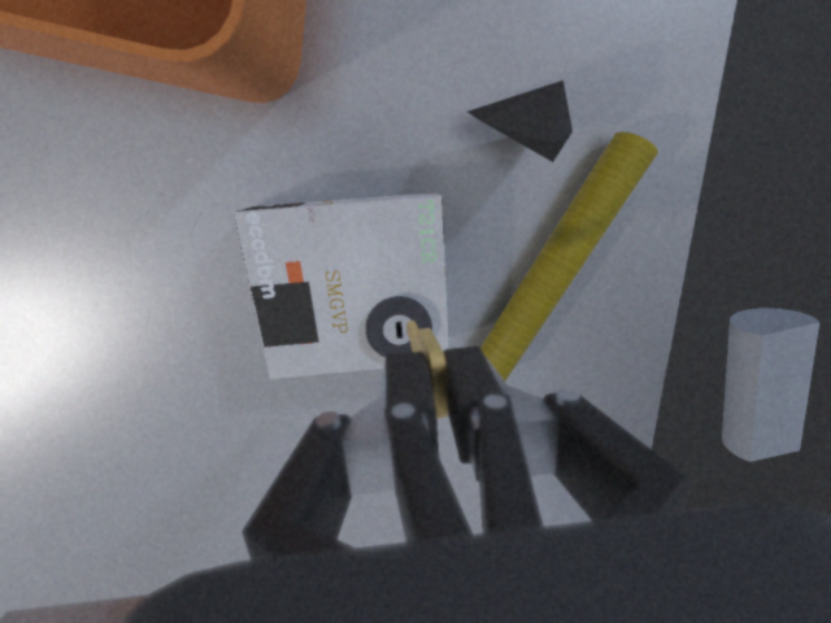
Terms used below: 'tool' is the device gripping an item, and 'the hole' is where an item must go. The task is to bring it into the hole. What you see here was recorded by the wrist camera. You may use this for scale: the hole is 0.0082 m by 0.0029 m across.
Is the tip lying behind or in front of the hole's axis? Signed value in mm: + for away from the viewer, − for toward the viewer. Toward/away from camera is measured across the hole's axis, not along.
-11.3

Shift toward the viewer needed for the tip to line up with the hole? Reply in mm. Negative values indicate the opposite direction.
-11.3

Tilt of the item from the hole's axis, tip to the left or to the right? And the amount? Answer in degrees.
Left, 7°

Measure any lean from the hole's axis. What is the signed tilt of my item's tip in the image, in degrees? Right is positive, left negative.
-7°

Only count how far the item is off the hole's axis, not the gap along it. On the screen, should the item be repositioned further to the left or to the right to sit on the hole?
It should be repositioned further to the left.

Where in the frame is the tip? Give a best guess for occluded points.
(409, 328)

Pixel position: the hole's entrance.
(399, 330)

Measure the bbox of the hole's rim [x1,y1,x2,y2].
[395, 321, 403, 338]

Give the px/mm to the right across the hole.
2.3

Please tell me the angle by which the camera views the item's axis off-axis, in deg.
24°

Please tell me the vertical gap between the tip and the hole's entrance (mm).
26.5 mm

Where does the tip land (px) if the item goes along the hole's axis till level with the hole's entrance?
(406, 304)
